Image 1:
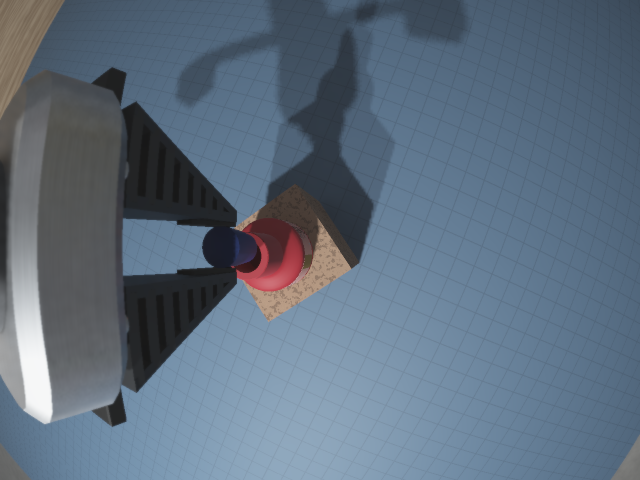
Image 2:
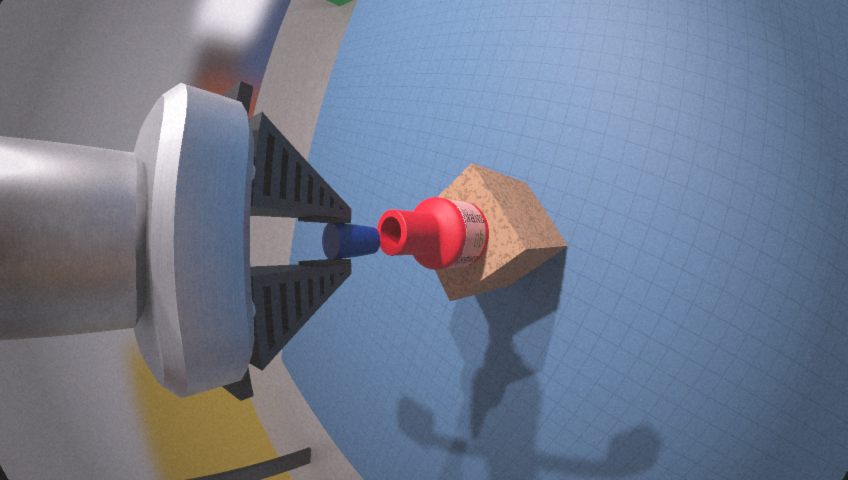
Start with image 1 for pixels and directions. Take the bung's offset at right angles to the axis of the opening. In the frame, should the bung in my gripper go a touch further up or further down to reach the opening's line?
down
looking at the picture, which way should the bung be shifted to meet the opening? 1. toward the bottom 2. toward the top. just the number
1
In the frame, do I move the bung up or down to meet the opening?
down
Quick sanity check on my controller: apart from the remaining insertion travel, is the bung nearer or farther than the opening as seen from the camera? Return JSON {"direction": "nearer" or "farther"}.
{"direction": "nearer"}
